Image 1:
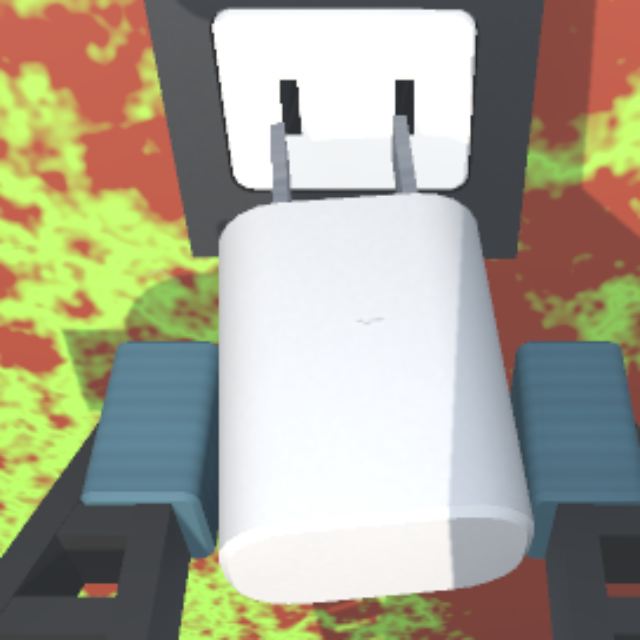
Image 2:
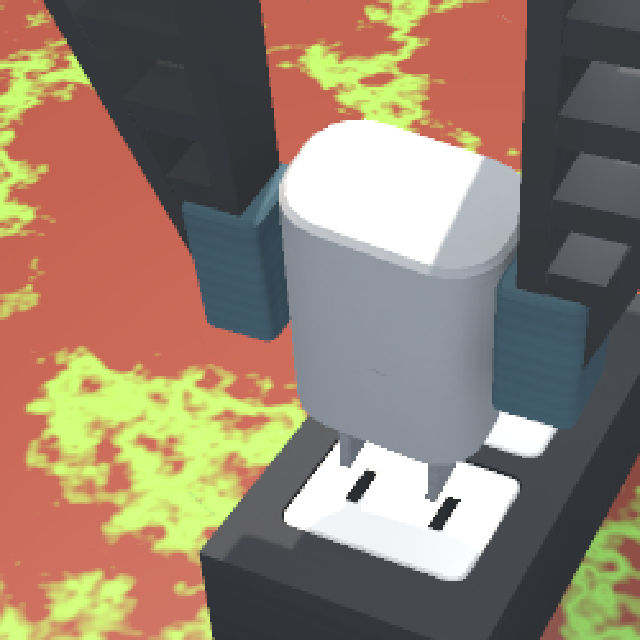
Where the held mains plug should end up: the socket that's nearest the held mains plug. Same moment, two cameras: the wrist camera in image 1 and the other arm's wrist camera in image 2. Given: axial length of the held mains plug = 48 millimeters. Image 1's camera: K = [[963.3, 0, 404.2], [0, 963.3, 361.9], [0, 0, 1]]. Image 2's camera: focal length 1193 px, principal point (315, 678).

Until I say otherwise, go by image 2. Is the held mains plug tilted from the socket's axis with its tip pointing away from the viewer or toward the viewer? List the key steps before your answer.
Tip at (397, 467)
30 mm back along its center line: (401, 315)
If it were straight, that would be at (401, 272)
The difference has a component of 37.0 px toward the viewer
At about 5.17 px/mm, that's 37.0 / 5.17 = 7.2 mm
Its rear end leans asin(7.2 / 30) = 14° that way, so its tip points away from the viewer
So: away
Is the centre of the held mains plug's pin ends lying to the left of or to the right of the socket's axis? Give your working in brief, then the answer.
Tip at (397, 467), socket at (402, 499)
Gap along the axis ≈ 5.9 mm
Pushed straight in, it lands at (396, 499)
Its miss has a component of 5.4 px to the left
Scale that way ≈ 7.19 px/mm
Offset = 5.4 / 7.19 = 0.8 mm
So: left
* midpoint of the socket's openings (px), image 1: (347, 107)
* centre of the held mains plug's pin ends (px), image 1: (339, 138)
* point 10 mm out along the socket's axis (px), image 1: (343, 157)
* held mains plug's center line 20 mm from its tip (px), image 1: (353, 286)
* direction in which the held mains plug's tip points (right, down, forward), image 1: [-0.10, -0.83, 0.54]
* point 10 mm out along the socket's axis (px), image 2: (403, 444)
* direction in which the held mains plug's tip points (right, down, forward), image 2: [0.05, 0.41, 0.91]
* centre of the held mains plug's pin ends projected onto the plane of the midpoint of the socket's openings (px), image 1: (341, 110)
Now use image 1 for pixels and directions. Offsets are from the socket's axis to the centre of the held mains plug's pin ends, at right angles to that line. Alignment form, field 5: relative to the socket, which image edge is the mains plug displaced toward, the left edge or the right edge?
Left edge
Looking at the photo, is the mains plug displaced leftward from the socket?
Yes
